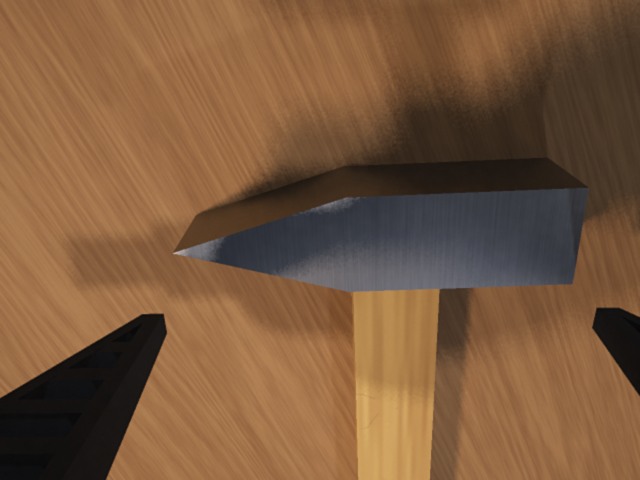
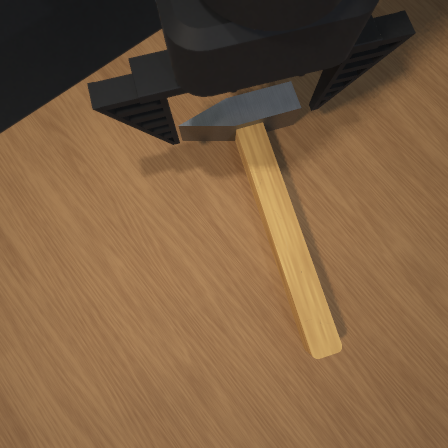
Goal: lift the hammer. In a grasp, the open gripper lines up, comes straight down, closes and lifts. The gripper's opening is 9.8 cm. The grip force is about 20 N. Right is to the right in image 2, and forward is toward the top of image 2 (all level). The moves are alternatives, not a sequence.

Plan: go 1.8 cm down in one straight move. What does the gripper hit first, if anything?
Nothing

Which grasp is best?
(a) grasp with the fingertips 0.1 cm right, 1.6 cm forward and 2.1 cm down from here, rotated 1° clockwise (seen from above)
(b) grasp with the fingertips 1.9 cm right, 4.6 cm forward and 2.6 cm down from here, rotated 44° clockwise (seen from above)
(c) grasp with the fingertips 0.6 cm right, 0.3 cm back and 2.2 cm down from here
(c)

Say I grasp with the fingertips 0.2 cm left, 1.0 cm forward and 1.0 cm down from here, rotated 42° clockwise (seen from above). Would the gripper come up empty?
No.
